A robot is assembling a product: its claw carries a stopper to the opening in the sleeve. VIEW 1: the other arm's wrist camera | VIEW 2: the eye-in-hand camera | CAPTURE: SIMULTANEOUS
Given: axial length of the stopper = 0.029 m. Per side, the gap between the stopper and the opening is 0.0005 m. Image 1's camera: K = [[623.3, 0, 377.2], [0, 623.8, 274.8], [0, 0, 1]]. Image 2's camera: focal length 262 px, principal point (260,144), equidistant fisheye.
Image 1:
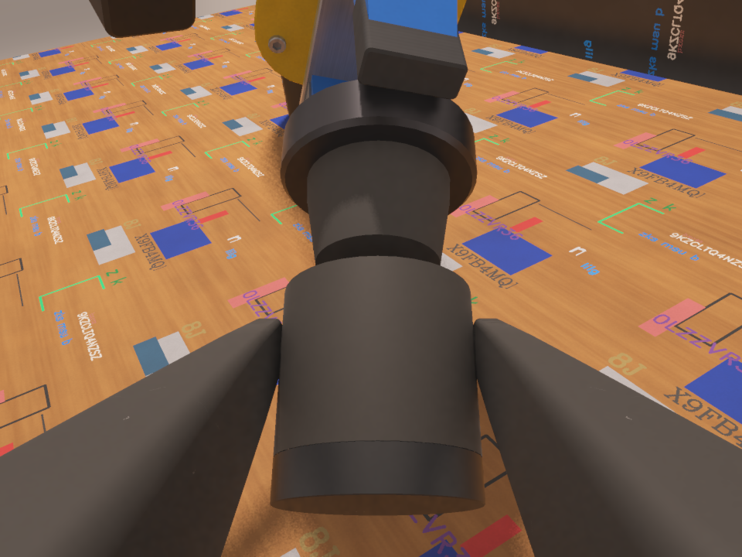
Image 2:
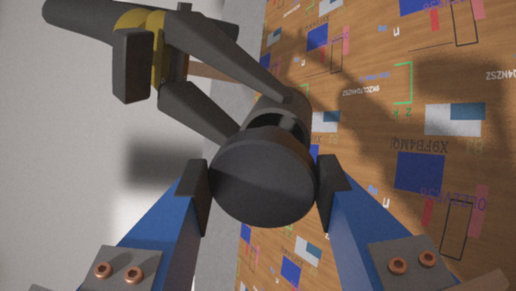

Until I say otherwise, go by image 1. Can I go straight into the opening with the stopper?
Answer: Yes. It's lined up and straight, so guide it straight in.
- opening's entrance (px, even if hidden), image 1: (377,298)
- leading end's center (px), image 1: (377,265)
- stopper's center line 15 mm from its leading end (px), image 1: (378,198)
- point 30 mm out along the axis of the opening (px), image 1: (377,163)
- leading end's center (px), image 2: (272,149)
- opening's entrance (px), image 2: (273,142)
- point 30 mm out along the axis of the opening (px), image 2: (260,180)
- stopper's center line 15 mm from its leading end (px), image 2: (266,169)
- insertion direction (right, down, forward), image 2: [0.20, -0.47, 0.86]
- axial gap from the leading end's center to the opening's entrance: 7 mm
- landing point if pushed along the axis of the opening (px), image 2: (274,142)
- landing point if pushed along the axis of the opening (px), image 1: (377,299)
